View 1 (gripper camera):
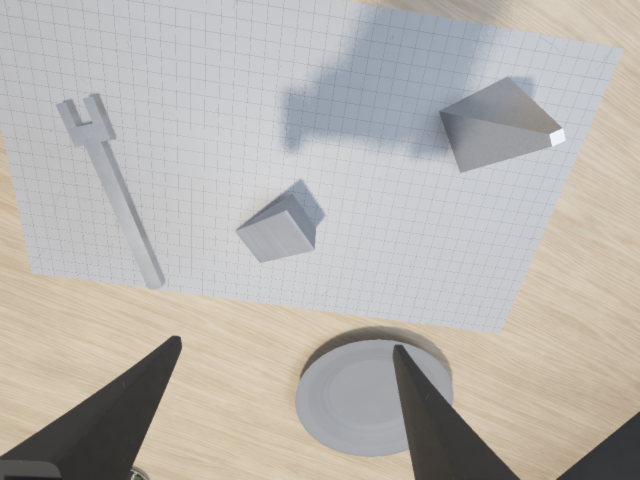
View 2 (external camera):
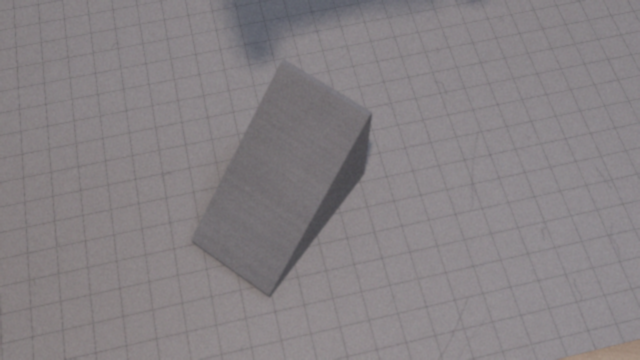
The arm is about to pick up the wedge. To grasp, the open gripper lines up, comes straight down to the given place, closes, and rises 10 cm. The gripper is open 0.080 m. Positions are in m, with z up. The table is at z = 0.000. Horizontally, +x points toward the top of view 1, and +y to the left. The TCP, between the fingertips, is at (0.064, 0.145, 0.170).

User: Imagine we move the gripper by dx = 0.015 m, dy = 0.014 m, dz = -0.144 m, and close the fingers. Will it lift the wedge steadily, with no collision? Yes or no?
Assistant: No

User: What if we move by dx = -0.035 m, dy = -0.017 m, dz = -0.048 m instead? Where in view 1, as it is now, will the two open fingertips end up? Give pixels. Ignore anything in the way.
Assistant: (256, 335) and (401, 341)

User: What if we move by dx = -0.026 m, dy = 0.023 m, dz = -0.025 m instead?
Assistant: (163, 350) and (329, 357)

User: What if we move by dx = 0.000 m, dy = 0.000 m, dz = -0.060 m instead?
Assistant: (225, 269) and (371, 275)

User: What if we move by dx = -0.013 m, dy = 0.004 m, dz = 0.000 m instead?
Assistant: (177, 368) and (381, 376)

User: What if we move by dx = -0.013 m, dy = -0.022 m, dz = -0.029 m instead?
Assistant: (256, 323) and (425, 330)

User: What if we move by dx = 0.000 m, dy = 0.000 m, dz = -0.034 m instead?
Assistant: (210, 294) and (379, 301)

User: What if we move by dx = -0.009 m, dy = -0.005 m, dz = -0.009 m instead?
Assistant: (205, 345) and (398, 353)

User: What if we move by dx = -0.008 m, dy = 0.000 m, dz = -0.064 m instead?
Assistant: (229, 279) and (370, 284)
